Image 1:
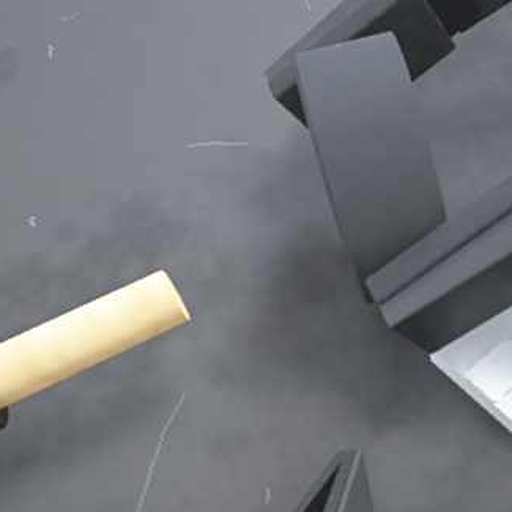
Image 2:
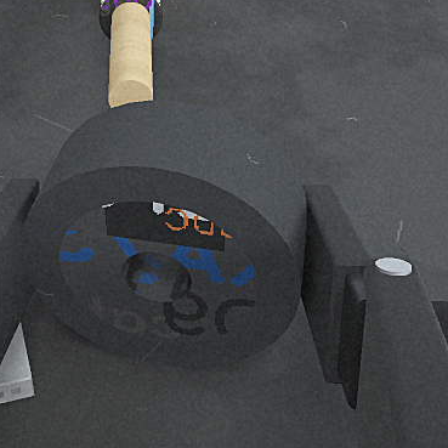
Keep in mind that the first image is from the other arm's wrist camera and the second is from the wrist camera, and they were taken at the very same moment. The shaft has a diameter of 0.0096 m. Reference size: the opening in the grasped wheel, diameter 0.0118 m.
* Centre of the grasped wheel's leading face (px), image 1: (329, 185)
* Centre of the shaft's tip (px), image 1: (176, 295)
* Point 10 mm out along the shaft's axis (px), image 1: (228, 271)
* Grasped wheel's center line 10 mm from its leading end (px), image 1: (381, 172)
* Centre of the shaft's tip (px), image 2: (130, 98)
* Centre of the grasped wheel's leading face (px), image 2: (177, 204)
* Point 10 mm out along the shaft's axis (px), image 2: (130, 126)
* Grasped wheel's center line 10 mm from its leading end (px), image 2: (166, 243)
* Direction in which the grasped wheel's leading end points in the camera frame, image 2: [0.21, -0.62, 0.75]
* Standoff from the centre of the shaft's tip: 33.8 mm
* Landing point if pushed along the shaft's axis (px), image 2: (170, 98)
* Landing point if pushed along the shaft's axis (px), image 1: (160, 261)
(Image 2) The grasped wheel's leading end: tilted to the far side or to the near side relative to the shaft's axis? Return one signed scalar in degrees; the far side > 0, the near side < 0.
1
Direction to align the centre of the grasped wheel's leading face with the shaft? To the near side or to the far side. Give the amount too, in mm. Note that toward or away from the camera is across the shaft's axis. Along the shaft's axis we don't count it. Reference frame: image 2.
0.2 mm to the near side
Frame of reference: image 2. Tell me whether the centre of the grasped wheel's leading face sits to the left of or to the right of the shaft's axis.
Right
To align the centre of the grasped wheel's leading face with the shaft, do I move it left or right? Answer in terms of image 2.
Left
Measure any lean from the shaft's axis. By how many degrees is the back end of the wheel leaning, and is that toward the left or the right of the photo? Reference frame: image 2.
14°, toward the left.
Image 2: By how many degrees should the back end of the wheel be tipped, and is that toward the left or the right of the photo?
14°, toward the right.
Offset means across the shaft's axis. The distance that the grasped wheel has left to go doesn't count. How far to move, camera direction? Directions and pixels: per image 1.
5.7 mm toward the camera.
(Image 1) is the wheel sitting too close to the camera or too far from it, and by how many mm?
too far from the camera, 5.7 mm
